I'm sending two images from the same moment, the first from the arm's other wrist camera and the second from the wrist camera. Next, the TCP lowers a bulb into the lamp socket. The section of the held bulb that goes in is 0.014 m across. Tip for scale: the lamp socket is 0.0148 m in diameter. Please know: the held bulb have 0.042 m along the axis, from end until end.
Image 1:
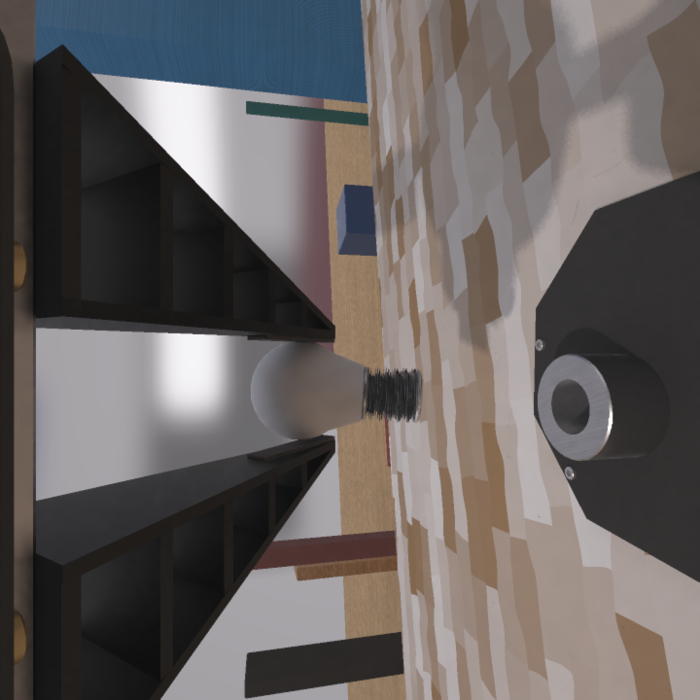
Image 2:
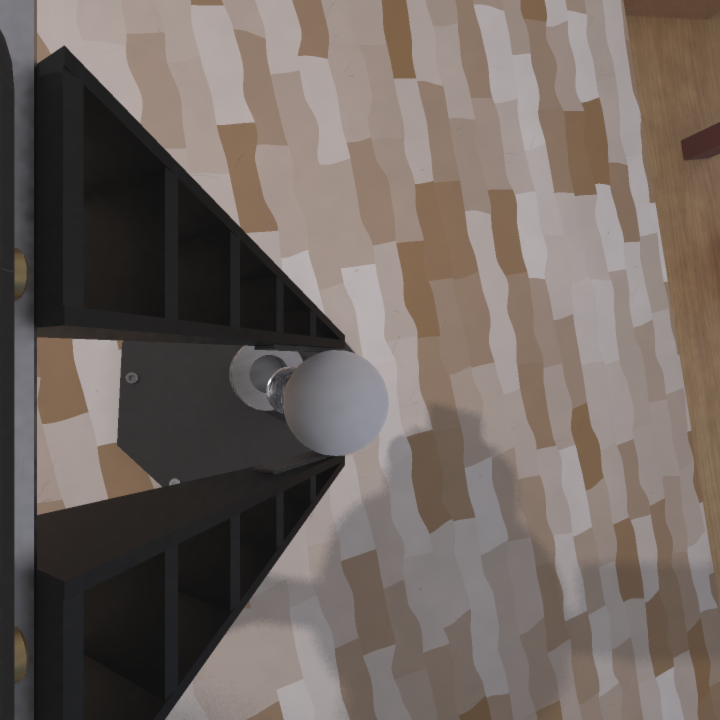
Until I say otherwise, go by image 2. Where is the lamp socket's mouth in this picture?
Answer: (269, 374)

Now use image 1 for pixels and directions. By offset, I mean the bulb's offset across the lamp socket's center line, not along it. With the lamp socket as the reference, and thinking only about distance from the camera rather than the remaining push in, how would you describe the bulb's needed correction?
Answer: Further from the camera

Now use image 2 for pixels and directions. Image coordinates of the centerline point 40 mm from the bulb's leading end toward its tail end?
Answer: (359, 408)

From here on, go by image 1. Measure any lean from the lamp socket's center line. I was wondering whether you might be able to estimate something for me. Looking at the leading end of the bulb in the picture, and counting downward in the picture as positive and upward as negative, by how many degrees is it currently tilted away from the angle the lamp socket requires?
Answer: +5°

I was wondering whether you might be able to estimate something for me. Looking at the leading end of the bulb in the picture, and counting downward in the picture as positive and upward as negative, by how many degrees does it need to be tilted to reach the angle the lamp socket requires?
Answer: -5°

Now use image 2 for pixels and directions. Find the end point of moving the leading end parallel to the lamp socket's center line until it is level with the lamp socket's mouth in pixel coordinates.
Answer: (269, 384)

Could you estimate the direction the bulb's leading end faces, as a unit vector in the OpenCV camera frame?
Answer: [-0.52, -0.05, 0.85]

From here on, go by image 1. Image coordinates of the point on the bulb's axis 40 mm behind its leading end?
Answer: (259, 387)

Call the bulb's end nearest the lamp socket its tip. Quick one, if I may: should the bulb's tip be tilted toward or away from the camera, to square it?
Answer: Away

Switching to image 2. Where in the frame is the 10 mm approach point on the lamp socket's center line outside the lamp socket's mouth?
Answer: (273, 374)

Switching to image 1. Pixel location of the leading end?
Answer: (418, 396)

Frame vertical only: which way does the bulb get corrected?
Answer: Toward the bottom

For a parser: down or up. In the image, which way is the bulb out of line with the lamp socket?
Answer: up

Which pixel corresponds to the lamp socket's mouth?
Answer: (569, 406)

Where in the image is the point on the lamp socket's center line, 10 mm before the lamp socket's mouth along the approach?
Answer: (536, 407)

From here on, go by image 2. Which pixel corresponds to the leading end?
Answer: (287, 389)

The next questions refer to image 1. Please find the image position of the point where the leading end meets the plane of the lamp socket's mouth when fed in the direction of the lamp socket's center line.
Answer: (569, 392)
